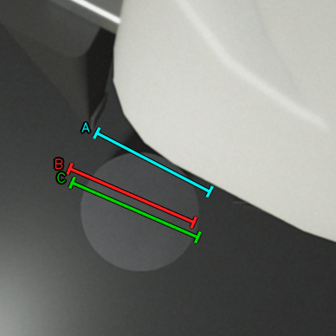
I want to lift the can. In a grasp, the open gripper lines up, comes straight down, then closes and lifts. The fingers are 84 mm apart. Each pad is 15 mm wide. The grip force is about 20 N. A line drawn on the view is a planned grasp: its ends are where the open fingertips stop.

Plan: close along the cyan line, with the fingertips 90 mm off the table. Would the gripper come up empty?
Yes.
